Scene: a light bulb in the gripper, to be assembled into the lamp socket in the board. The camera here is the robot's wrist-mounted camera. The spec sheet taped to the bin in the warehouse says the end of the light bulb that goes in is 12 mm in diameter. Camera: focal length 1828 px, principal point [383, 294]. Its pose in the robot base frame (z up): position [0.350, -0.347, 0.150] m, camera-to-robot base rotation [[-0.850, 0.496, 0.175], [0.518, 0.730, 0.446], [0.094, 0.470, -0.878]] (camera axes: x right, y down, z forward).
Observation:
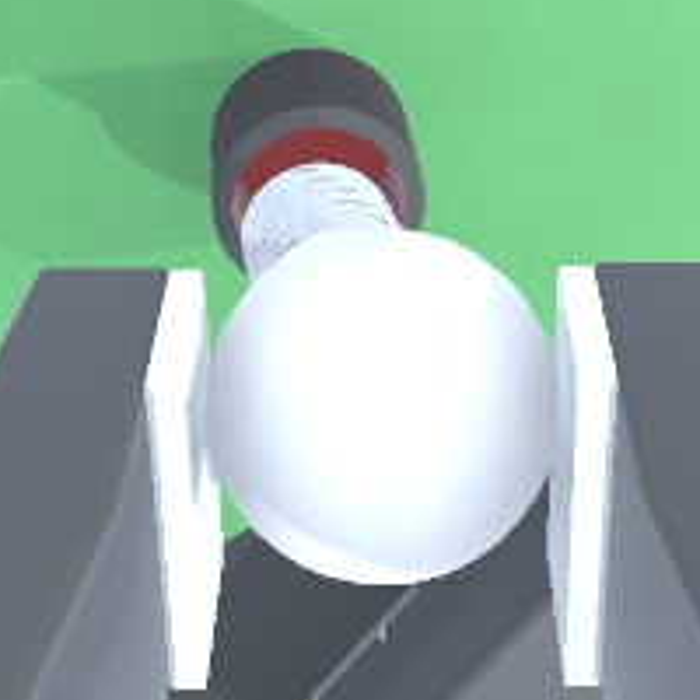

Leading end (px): [315, 231]
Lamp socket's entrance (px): [319, 207]
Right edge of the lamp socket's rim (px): [404, 195]
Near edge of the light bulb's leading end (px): [305, 162]
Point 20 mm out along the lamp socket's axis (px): [338, 331]
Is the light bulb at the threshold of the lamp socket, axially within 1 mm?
No
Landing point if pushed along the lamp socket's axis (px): [311, 203]
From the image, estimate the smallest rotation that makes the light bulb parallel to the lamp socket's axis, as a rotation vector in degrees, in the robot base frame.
[3, 5, 0]
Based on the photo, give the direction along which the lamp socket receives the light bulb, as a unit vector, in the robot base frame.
[0.00, 0.00, -1.00]
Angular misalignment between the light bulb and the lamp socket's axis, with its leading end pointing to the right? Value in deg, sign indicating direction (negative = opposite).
-6
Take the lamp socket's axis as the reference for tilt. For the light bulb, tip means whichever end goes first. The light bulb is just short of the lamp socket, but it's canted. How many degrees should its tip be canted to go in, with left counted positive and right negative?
-6°
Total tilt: 6°
